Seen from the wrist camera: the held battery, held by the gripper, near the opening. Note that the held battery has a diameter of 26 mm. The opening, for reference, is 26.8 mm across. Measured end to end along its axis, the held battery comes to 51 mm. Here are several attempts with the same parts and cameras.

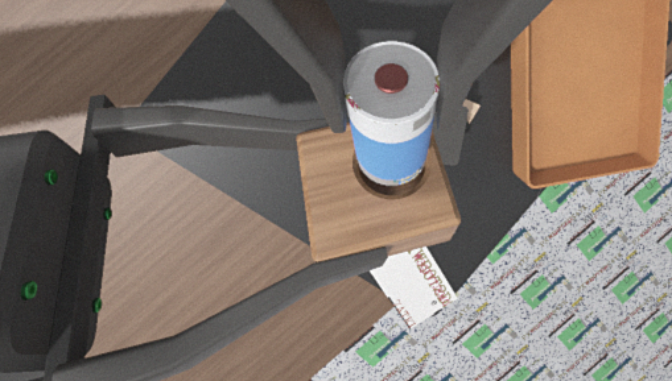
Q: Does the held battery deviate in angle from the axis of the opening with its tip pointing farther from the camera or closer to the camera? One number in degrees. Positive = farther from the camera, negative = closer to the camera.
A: 0
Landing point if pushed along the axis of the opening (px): (391, 159)

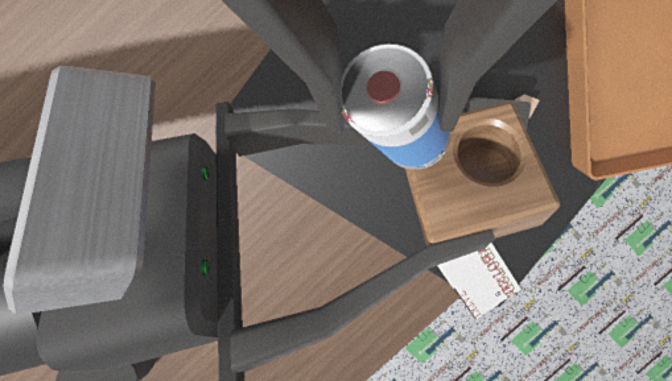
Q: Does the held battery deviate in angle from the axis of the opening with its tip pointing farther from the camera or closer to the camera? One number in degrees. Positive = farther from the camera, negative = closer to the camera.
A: 11
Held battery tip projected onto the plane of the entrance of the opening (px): (417, 158)

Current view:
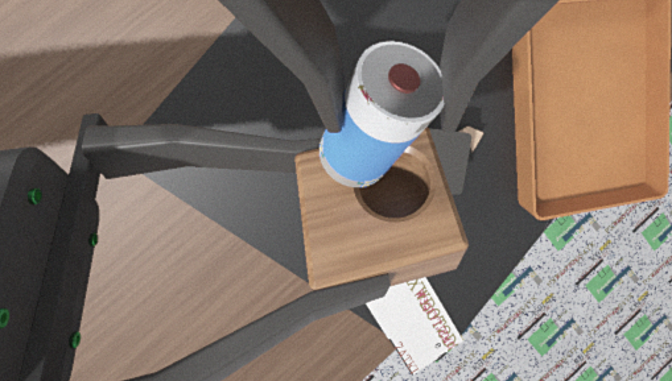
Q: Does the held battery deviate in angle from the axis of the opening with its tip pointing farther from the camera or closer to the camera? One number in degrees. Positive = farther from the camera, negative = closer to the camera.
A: 5
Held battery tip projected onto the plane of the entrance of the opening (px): (356, 163)

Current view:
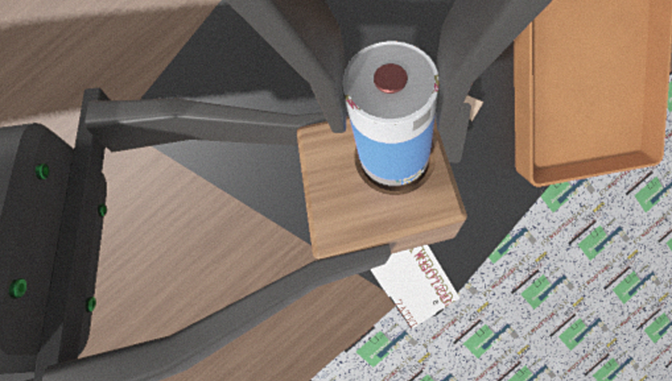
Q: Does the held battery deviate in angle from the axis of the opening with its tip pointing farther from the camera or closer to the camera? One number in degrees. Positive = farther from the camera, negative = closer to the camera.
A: 0
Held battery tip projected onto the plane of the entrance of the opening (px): (394, 154)

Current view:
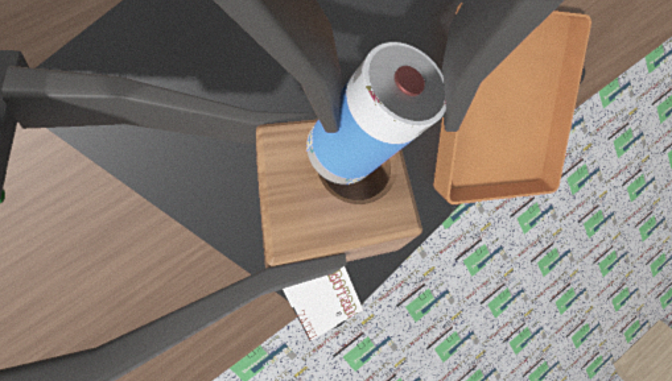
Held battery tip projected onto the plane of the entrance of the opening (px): (338, 156)

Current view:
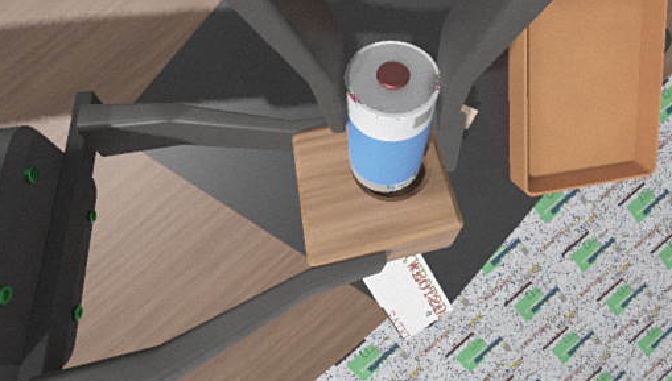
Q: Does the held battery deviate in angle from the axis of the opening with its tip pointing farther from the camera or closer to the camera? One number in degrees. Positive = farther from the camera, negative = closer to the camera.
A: -3
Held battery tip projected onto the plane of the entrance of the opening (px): (385, 161)

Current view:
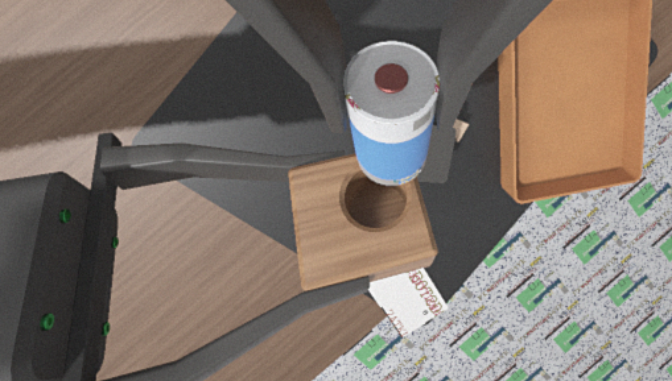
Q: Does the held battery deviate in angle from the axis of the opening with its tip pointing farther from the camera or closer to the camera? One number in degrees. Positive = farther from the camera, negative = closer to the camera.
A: 0
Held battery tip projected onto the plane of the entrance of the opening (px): (392, 177)

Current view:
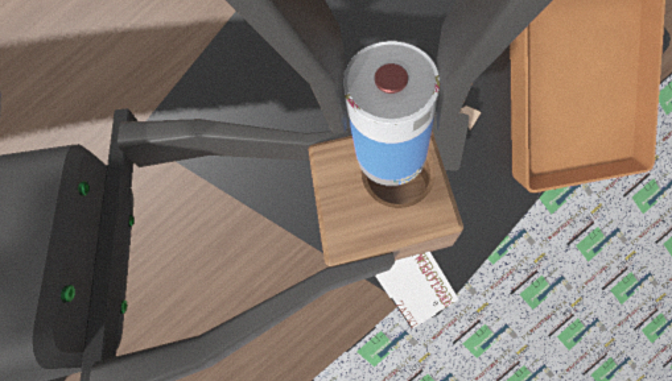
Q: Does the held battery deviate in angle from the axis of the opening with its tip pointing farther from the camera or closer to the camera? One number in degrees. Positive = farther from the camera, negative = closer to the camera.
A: 0
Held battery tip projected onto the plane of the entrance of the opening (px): (392, 170)
